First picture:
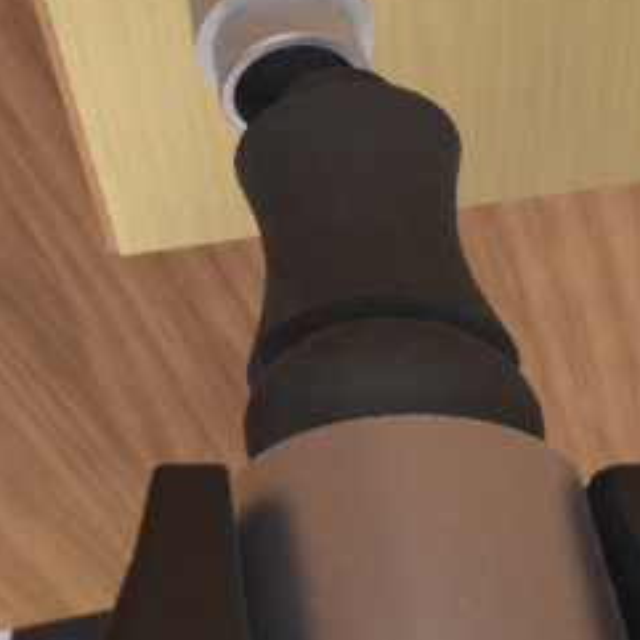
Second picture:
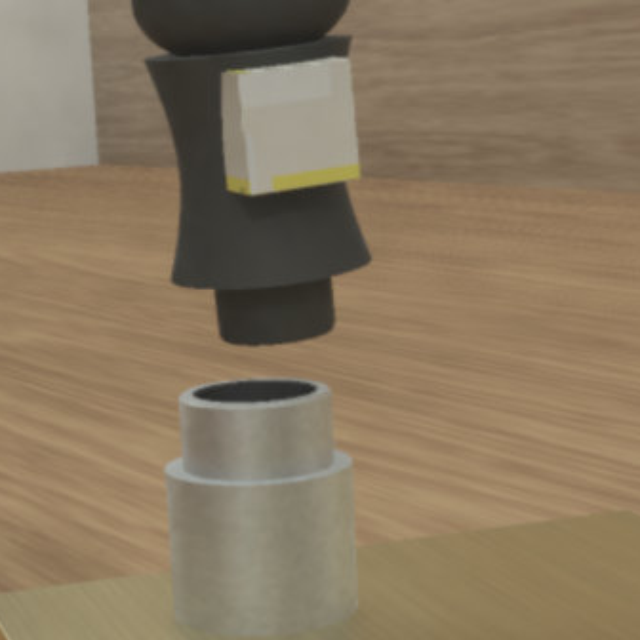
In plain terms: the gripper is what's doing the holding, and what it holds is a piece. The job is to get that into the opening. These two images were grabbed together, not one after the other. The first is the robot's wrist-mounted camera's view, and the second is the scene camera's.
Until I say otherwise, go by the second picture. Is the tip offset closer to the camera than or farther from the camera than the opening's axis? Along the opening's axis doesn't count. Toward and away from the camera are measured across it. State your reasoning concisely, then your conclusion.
The second picture: tip at (277, 333), opening at (254, 390)
The first picture: tip at (337, 109), opening at (295, 93)
Let g be the gap along the axis, d the offset away from the second picture's camera, and s the offset to the right in the second picture
s ≈ 2.9 mm
In the second picture it looks 6.4 mm out along the axis: 0.98 g + 0.18 d = 6.4
In the first picture it looks 2.6 mm out along the axis: 0.68 g - 0.68 d + 0.27 s = 2.6
Solving: g = 5.9 mm, d = 3.3 mm
Answer: farther
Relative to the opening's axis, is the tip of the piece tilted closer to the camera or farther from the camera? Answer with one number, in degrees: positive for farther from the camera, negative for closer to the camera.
3
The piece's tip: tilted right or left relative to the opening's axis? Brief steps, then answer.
Tip at (277, 333)
30 mm back along its center line: (248, 60)
If it were straight, that would be at (265, 58)
The difference has a component of 16.6 px left
At about 9.26 px/mm, that's 16.6 / 9.26 = 1.8 mm
Its rear end leans asin(1.8 / 30) = 3° that way, so its tip points right
Answer: right
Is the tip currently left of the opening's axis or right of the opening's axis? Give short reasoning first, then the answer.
Tip at (277, 333), opening at (254, 390)
Gap along the axis ≈ 5.9 mm
Pushed straight in, it lands at (280, 384)
Its miss has a component of 25.6 px right
Scale that way ≈ 8.9 px/mm
Offset = 25.6 / 8.9 = 2.9 mm
Answer: right
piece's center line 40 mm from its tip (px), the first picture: (396, 471)
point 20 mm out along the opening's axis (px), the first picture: (328, 229)
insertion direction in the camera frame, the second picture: [0.05, 0.97, 0.24]
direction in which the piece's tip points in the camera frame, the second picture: [0.11, 0.95, 0.29]
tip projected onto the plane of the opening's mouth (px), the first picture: (327, 73)
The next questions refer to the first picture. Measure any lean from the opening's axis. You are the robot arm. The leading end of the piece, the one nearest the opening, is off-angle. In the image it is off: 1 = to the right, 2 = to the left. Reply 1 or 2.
1
